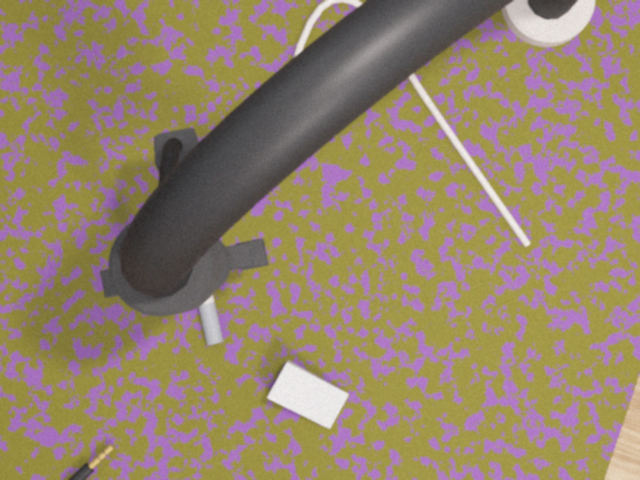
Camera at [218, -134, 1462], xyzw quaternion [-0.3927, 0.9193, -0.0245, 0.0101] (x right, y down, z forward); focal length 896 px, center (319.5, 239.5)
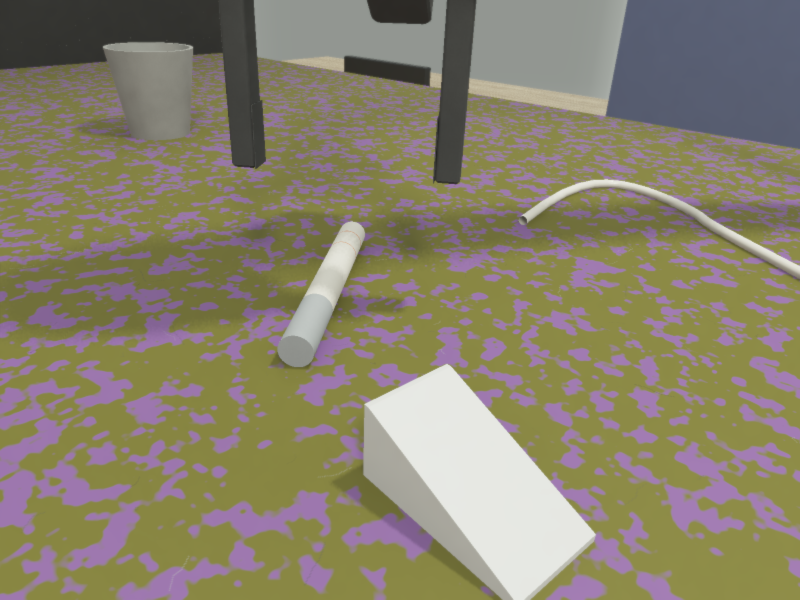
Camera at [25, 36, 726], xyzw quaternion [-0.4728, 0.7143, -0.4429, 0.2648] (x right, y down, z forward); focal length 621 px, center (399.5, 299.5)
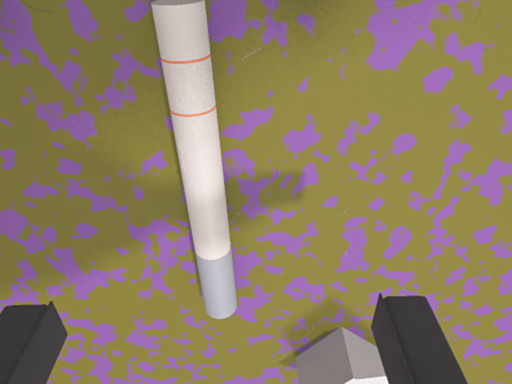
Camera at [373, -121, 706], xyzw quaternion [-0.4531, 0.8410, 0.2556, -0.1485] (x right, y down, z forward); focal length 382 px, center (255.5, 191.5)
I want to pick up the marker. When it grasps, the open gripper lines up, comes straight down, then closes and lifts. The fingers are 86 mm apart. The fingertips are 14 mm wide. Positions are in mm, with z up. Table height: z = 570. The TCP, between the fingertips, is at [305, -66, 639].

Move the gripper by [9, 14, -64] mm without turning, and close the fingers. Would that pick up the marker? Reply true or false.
true

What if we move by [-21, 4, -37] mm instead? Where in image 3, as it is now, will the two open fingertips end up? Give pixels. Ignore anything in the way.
[136, 270] and [360, 265]

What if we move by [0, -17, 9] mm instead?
[95, 323] and [452, 315]

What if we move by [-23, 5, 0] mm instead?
[109, 362] and [390, 356]

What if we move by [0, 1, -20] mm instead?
[83, 267] and [354, 261]

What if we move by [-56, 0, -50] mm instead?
[203, 290] and [393, 286]
